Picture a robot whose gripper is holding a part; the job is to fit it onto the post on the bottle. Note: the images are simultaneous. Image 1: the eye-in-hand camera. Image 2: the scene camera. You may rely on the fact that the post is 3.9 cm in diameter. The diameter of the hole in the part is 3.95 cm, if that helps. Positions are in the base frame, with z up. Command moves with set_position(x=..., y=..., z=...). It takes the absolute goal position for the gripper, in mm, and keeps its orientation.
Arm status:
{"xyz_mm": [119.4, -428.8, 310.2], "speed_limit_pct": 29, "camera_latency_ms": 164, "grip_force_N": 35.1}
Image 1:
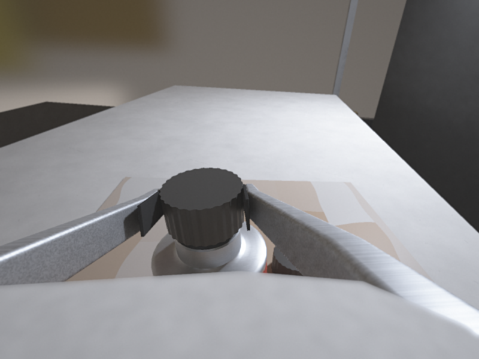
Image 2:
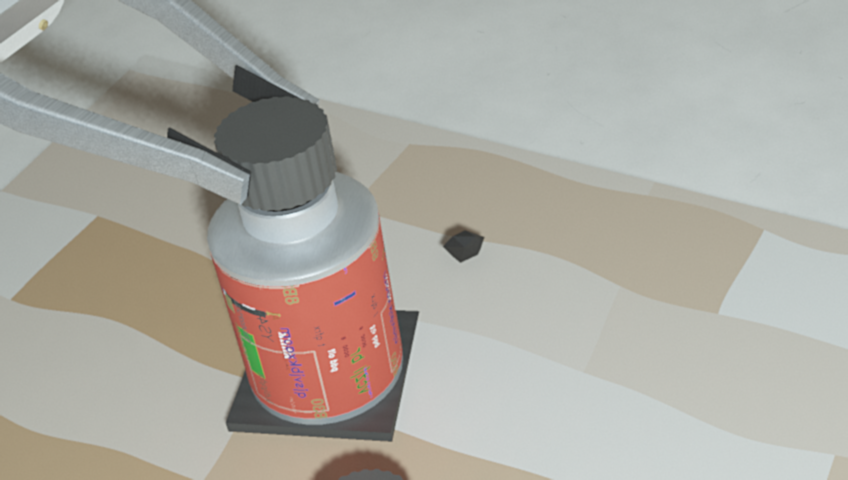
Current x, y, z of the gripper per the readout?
[119.4, -428.8, 310.2]
